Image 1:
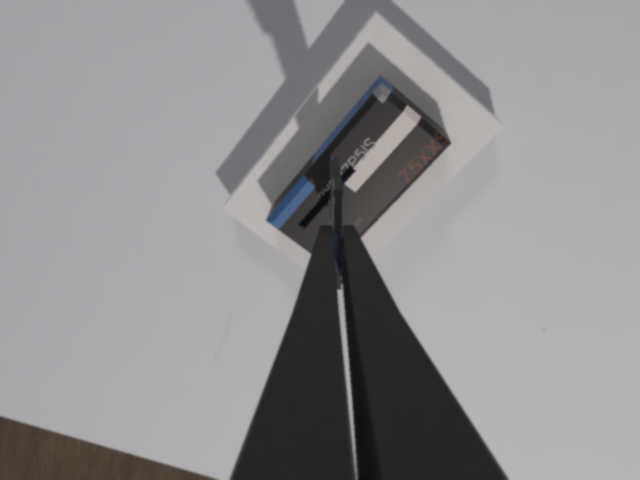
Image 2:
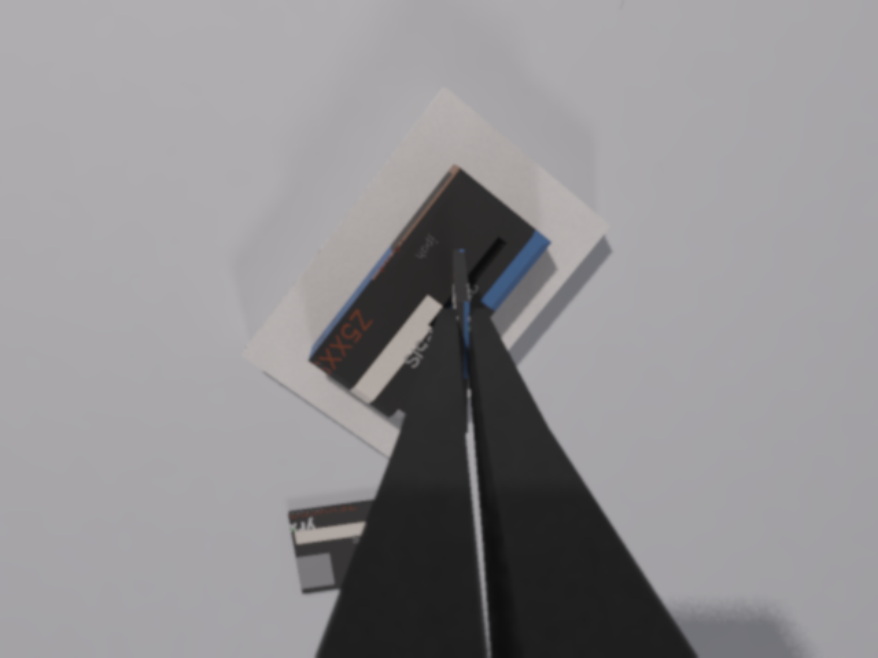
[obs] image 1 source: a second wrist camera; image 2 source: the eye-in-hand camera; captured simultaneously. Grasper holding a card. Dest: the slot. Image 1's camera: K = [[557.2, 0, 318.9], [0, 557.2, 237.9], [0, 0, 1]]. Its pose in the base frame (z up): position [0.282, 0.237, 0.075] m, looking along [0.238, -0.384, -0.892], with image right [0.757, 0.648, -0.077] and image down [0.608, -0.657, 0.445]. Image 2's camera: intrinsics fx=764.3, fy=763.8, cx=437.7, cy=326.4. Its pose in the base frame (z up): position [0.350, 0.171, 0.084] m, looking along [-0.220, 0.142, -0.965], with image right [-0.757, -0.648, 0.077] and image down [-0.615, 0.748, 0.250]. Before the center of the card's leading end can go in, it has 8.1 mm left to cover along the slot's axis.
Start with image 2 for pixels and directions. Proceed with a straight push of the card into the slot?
No. Swing the card's rear end 4° to the right and 6° toward the top of the picture, pivoting on its leading end. Roll it 39° clockwise, as seen from its rear end. Move the card 2.7 mm to the right and 2.9 mm toward the top of the picture. Then push it straight in.
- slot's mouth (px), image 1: (326,198)
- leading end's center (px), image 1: (334,200)
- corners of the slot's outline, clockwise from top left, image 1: (349,165), (356,170), (304,229), (297,224)
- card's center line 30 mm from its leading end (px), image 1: (337,238)
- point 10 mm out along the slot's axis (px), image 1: (323,212)
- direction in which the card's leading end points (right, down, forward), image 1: [0.00, -0.35, 0.94]
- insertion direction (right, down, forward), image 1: [0.08, -0.45, 0.89]
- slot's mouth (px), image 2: (466,284)
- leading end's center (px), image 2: (458,306)
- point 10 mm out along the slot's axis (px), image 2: (472,294)
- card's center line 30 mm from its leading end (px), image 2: (462,364)
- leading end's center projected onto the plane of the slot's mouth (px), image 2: (454,297)
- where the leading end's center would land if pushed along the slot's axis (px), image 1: (335,189)
